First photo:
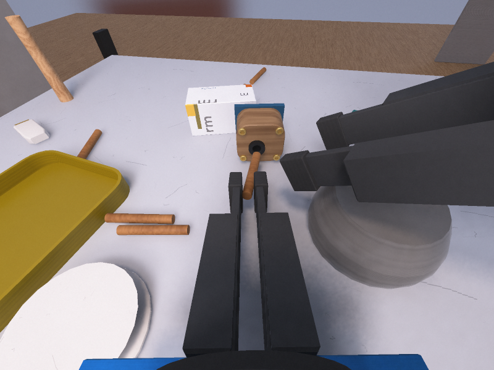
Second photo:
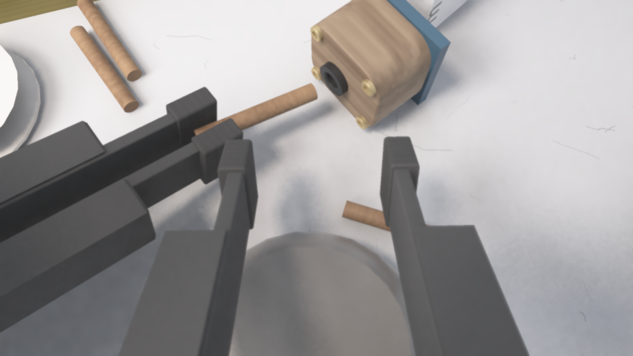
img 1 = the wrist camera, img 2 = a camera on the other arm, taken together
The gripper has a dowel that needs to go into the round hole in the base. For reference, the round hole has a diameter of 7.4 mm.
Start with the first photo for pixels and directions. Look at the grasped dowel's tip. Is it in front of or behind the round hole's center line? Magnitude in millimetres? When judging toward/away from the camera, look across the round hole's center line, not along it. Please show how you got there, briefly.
The first photo: tip at [256, 155], round hole at [256, 149]
The second photo: tip at [313, 91], round hole at [330, 81]
Let g be the gap along the axis, d the offset away from the first photo's camera, and s the offset to the right in the first photo
s ≈ -0.4 mm
In the first photo it looks 4.8 mm out along the axis: 0.62 g + 0.78 d = 4.8
In the second photo it looks 8.0 mm out along the axis: 0.94 g + 0.3 d - 0.16 s = 8.0
Solving: g = 8.7 mm, d = -0.7 mm
Answer: in front, 0.7 mm

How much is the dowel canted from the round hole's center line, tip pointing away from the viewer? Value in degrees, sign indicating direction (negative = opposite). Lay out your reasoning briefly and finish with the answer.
If it were straight, the dowel would be seen about 40° from end-on
It's seen about 34° from end-on
Its back end leans 40 - 34 = 6° toward the viewer, so its tip points away from the viewer
Answer: 6

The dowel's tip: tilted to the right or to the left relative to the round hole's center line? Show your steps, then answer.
Tip at [256, 155]
30 mm back along its center line: [251, 177]
If it were straight, that would be at [258, 181]
The difference has a component of 6.8 px to the left
At about 1.34 px/mm, that's 6.8 / 1.34 = 5.1 mm
Its back end leans asin(5.1 / 30) = 10° that way, so its tip points to the right
Answer: right

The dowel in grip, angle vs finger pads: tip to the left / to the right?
right
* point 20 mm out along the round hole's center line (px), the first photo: [257, 164]
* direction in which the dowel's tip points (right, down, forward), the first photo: [0.17, -0.67, 0.72]
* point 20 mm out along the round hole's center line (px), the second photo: [292, 108]
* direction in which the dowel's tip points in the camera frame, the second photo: [0.88, -0.41, 0.26]
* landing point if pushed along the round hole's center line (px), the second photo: [330, 79]
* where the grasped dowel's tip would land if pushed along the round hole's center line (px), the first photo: [256, 148]
